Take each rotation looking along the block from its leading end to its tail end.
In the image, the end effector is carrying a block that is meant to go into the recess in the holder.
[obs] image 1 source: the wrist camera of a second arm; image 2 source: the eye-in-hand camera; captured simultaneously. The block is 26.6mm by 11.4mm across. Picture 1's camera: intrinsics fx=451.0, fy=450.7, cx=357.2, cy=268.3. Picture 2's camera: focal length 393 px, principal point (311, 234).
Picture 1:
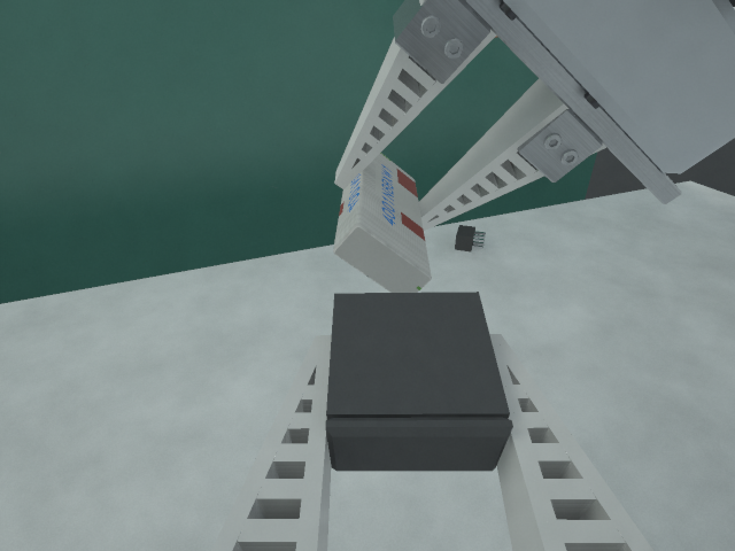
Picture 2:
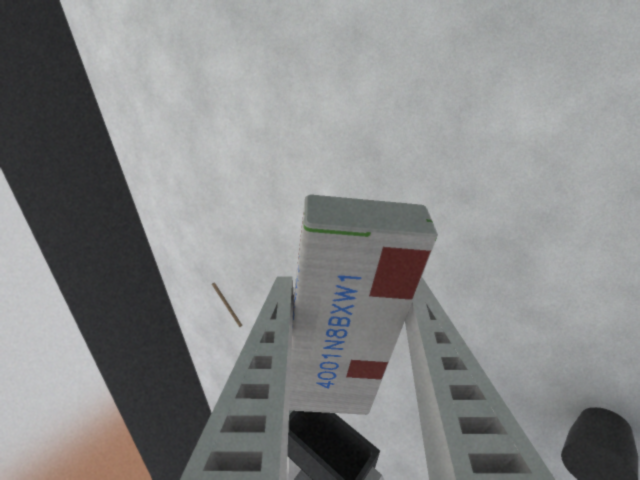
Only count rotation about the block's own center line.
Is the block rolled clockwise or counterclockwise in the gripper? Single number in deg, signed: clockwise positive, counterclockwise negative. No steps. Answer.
0
